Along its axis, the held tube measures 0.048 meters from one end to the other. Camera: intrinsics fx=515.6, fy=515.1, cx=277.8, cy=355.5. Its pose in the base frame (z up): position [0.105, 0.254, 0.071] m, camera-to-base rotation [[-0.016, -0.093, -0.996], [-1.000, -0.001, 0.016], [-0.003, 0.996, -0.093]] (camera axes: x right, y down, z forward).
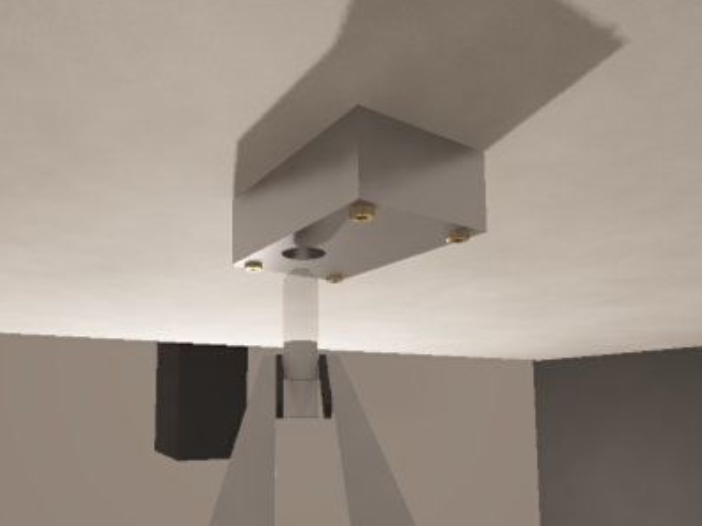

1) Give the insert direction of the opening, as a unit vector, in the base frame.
[0.00, 0.00, -1.00]
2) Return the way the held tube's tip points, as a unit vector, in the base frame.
[0.01, 0.00, -1.00]
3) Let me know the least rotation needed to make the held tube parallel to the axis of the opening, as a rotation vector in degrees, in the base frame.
[0, 0, 0]
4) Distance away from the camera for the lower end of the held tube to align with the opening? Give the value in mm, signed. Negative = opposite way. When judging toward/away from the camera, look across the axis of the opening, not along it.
-1
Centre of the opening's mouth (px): (303, 253)
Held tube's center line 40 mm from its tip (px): (300, 393)
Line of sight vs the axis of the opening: 73.5°
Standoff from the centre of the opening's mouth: 5 mm
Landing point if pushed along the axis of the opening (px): (300, 254)
